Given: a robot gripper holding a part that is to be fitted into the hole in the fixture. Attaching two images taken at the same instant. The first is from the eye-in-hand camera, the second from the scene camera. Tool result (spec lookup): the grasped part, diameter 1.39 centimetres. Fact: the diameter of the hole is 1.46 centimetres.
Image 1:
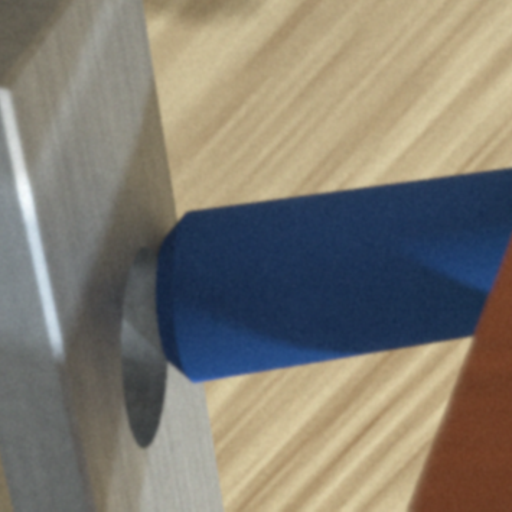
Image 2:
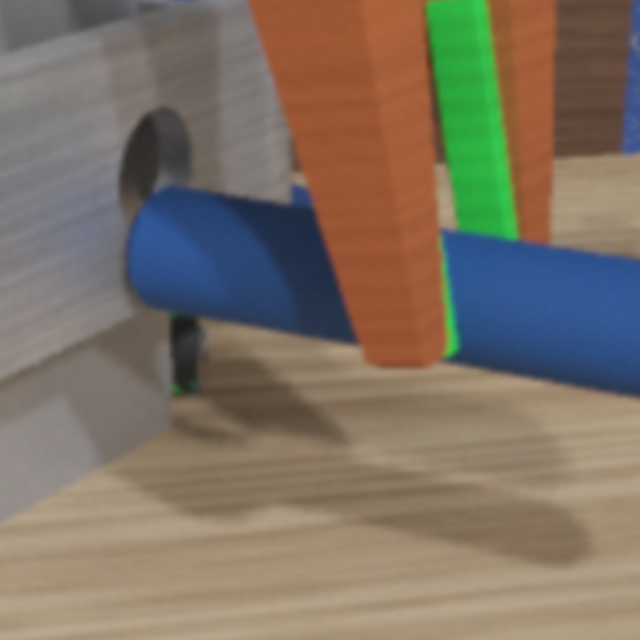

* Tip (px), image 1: (171,298)
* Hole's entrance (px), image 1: (146,344)
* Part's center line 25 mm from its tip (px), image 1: (474,252)
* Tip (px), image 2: (151,245)
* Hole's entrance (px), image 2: (156,173)
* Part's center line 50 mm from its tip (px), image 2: (569,317)
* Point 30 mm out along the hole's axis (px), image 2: (396,215)
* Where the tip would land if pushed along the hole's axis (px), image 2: (149,245)
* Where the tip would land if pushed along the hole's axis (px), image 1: (167,298)
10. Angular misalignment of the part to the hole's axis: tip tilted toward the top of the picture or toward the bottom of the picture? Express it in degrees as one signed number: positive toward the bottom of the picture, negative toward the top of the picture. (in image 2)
1.1
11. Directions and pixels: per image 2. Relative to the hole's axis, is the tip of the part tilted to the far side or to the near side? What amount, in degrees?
Near side, 1.4 deg
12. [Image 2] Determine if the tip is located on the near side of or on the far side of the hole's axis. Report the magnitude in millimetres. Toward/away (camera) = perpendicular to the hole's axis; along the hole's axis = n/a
Far side, 1 mm
